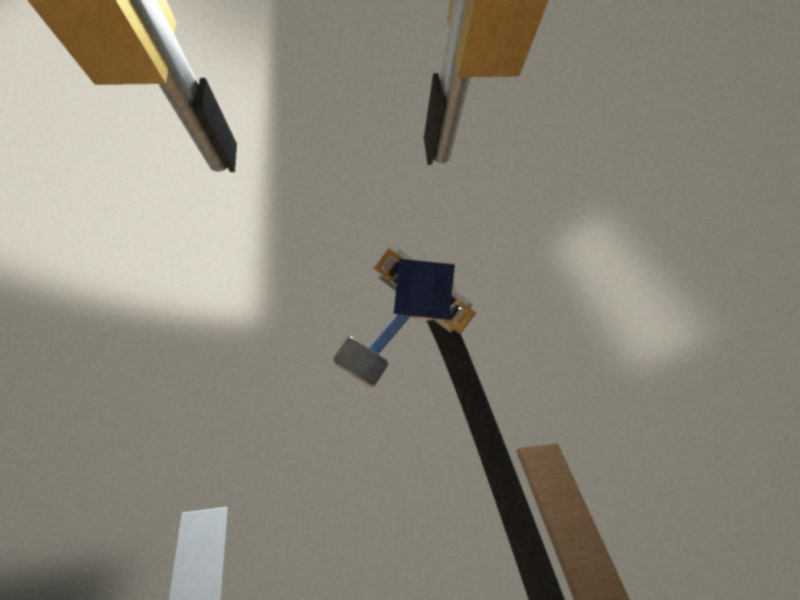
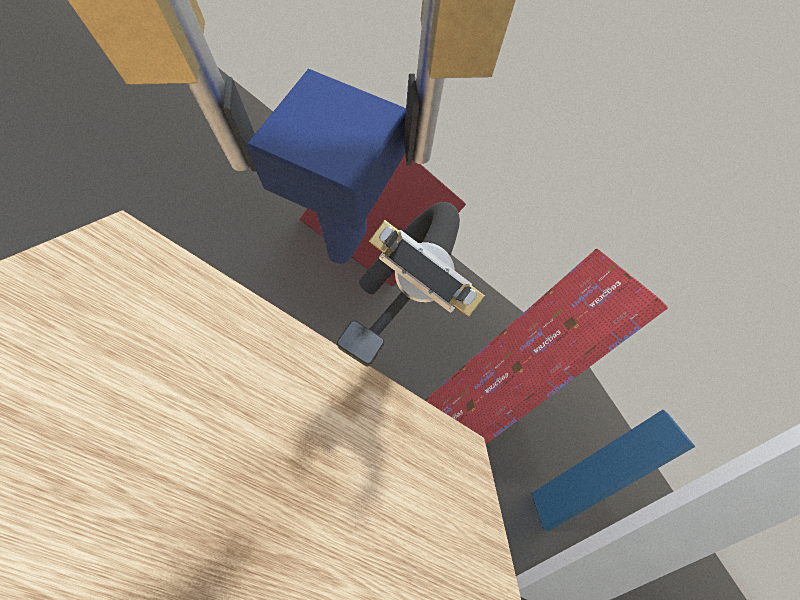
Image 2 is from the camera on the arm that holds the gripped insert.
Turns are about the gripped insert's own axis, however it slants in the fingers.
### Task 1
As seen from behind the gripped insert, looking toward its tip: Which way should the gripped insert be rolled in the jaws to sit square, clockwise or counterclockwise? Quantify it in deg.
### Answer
30.8° counterclockwise

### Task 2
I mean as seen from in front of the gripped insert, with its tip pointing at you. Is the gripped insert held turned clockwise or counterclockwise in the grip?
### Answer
Counterclockwise
